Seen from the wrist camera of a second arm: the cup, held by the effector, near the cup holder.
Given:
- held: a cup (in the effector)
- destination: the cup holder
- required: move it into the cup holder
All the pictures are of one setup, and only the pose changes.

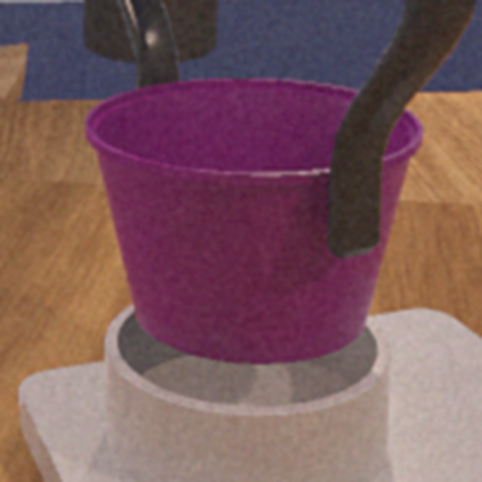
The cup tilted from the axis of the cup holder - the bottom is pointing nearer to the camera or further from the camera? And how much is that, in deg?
0°
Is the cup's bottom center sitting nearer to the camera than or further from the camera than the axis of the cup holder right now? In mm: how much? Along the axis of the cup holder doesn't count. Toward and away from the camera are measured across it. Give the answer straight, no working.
Further, 3.0 mm
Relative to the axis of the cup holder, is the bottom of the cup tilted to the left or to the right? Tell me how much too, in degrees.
0°
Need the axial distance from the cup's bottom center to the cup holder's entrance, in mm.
5.9 mm

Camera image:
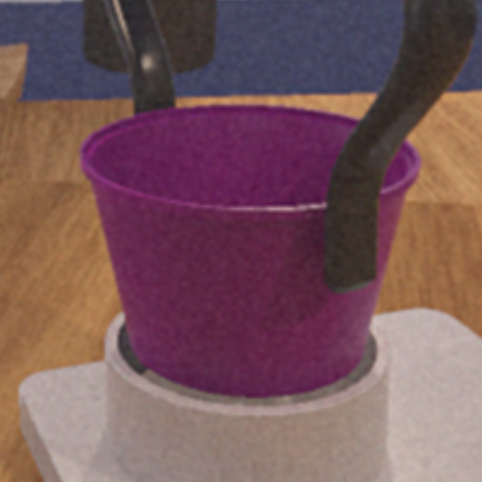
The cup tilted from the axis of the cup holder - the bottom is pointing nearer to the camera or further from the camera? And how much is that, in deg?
0°
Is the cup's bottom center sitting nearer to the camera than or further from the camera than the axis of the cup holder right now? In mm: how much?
0.0 mm
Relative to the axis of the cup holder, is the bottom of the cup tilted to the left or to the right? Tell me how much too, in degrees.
0°
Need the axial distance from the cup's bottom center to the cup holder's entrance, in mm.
0.2 mm
